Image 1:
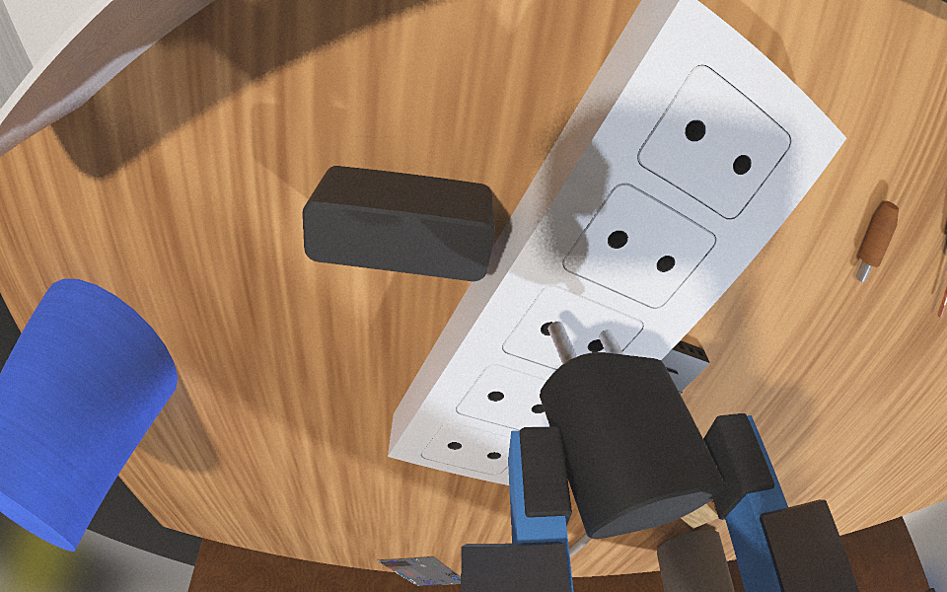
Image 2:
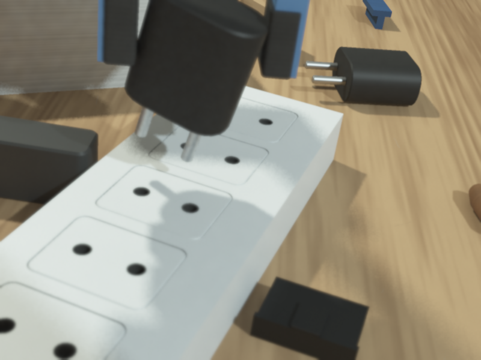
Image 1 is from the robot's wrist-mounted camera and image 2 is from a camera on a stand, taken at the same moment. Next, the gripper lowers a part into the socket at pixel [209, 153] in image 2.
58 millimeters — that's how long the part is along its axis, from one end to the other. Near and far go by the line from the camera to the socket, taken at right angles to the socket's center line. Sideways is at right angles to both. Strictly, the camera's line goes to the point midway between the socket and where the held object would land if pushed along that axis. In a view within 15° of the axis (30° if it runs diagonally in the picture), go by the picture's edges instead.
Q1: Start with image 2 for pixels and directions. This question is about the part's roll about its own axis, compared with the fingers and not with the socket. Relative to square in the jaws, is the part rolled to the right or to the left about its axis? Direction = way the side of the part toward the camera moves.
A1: left
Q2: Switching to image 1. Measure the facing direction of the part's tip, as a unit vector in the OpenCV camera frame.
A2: [-0.21, -0.70, 0.69]
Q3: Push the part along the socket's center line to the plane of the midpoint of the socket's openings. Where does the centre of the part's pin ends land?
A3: (574, 302)
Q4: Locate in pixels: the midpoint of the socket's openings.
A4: (642, 252)
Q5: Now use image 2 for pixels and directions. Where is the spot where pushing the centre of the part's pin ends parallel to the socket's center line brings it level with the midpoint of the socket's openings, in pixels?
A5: (161, 175)
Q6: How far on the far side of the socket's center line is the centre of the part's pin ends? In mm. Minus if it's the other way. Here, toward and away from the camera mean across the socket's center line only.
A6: -19.8
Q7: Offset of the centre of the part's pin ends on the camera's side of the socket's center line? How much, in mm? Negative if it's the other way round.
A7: 19.8
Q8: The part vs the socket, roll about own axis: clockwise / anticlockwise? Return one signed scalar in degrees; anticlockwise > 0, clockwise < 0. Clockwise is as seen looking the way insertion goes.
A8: 1
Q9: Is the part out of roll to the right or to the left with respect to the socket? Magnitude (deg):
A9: 1° right
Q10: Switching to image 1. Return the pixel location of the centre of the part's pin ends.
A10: (580, 329)
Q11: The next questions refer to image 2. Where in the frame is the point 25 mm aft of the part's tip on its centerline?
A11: (182, 89)
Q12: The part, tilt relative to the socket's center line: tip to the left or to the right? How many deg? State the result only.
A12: 12° left
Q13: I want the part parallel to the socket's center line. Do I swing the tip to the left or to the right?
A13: right
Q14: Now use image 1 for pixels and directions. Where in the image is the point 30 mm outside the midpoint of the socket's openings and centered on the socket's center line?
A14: (675, 320)
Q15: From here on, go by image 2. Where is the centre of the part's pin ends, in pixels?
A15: (163, 146)
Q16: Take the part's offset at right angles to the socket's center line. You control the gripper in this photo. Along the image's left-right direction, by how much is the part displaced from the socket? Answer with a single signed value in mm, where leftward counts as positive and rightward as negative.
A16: +17.6 mm
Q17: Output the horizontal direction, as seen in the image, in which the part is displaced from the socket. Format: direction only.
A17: left
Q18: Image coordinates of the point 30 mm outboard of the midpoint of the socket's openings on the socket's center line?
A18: (217, 83)
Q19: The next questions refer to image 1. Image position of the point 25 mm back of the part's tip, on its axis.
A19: (613, 400)
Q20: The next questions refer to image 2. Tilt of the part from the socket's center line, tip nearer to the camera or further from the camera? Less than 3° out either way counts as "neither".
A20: further
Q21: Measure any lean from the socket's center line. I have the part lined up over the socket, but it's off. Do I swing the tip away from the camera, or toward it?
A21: Toward the camera.
